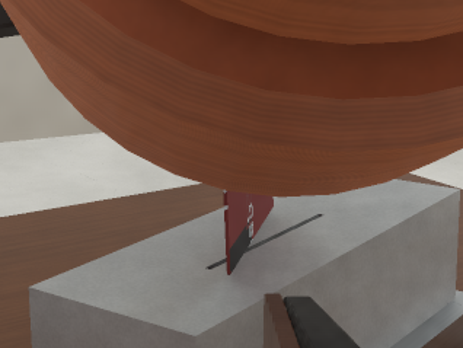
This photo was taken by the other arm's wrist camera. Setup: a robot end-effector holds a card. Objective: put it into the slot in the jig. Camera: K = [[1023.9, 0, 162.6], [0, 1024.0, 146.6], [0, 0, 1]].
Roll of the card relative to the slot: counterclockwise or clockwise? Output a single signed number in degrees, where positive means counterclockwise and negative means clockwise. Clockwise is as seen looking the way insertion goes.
+22
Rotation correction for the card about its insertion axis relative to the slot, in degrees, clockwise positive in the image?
+22
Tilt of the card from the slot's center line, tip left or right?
right
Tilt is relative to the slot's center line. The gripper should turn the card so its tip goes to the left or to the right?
So the tip goes to the left.
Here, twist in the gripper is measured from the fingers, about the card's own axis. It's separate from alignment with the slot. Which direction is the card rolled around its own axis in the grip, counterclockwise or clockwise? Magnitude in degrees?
clockwise, 19 degrees
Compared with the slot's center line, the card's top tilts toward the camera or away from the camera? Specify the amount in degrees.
toward, 1 degree
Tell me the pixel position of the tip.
[252, 238]
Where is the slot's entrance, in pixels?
[269, 239]
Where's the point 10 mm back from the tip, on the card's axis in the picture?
[251, 201]
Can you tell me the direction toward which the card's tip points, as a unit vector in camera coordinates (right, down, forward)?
[0.06, 0.97, 0.24]
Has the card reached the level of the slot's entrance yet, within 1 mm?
yes
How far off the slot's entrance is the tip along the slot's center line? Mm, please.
0.8 mm
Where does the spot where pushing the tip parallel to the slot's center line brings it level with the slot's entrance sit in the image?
[252, 240]
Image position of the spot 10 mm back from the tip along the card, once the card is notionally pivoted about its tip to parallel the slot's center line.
[252, 201]
